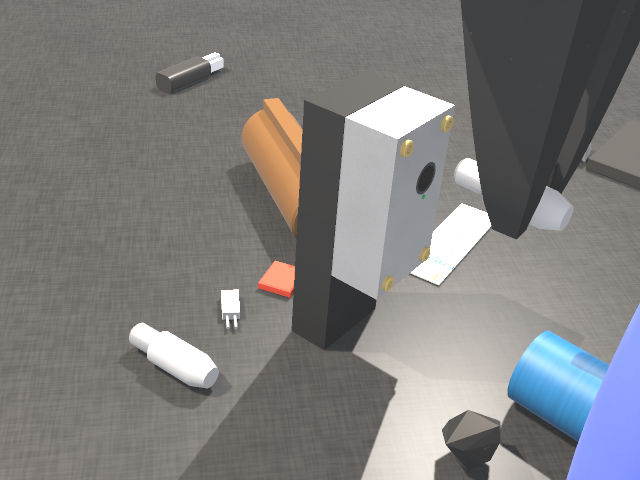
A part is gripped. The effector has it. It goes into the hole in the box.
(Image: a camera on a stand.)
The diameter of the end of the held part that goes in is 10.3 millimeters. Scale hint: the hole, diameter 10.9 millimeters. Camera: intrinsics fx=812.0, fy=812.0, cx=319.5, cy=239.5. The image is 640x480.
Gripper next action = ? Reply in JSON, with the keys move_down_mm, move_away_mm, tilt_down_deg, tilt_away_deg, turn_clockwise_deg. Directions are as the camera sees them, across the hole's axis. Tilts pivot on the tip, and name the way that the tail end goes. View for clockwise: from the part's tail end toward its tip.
{"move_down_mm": 8.0, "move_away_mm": 6.7, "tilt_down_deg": -2, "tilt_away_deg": 0, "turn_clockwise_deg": 0}
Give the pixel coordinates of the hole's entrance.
[425, 178]
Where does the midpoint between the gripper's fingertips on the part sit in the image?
[525, 216]
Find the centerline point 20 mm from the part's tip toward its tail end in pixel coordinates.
[507, 191]
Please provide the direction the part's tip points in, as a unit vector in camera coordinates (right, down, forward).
[-0.76, -0.43, 0.48]
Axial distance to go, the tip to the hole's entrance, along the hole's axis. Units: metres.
0.014 m
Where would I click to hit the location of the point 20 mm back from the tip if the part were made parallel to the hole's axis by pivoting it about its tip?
[508, 189]
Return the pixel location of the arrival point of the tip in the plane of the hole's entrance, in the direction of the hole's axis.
[427, 155]
